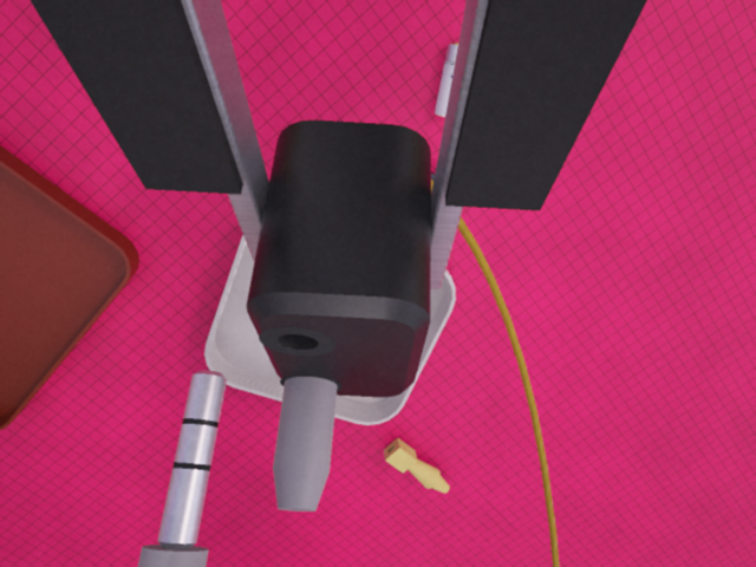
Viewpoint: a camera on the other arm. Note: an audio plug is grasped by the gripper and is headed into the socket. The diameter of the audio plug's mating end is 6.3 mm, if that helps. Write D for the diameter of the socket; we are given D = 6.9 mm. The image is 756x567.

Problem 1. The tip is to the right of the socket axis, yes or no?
No
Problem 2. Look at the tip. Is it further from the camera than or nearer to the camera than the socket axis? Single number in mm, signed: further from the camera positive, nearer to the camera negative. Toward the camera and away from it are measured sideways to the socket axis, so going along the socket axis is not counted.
20.1
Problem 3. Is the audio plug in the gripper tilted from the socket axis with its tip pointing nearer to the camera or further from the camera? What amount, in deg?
Nearer, 6.0°
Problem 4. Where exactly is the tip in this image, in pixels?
(210, 372)
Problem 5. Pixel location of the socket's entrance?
(297, 342)
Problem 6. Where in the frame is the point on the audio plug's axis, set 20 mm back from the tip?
(188, 484)
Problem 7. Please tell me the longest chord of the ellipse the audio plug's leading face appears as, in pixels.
24 px
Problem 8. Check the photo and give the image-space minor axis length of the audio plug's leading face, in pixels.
4 px
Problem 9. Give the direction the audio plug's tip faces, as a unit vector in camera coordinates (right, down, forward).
[0.07, -0.92, 0.38]
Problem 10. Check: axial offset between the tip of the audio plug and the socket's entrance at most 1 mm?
Yes
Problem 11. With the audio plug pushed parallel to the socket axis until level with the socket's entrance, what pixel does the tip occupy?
(211, 368)
